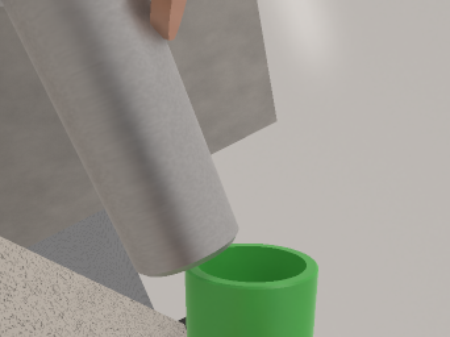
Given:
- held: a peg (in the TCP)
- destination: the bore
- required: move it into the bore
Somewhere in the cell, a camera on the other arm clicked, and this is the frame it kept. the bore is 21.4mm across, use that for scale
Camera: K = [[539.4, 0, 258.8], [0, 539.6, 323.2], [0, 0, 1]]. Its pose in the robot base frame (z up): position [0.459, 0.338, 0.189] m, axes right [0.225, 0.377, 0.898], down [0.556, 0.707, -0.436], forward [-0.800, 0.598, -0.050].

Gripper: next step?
Tilt the peg's back end 21° right, pivoting on its tip. Move the peg 11.6 mm right and 6.9 mm to the far side. Then guide it straight in.

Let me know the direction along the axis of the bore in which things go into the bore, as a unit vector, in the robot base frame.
[0.15, 0.88, -0.44]

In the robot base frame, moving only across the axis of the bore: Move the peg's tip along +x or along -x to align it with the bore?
-x

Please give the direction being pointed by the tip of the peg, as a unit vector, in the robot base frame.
[0.19, 0.98, -0.08]

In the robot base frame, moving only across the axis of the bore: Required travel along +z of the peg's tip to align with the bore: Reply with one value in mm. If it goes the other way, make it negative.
+11.0

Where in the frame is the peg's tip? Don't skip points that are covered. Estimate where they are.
[189, 253]

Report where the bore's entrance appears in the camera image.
[251, 262]

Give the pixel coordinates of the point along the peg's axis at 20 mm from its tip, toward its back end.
[141, 143]

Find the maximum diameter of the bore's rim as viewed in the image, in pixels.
110

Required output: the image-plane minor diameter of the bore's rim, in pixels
36

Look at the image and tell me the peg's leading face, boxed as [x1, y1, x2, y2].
[144, 231, 234, 277]

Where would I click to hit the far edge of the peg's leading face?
[191, 238]

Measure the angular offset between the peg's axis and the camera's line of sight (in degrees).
74

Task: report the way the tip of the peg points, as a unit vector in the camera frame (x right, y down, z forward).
[0.34, 0.83, 0.44]

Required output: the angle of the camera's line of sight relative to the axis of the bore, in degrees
71

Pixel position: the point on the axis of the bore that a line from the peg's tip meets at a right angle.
[252, 242]

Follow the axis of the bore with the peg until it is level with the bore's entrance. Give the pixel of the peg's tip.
[190, 274]
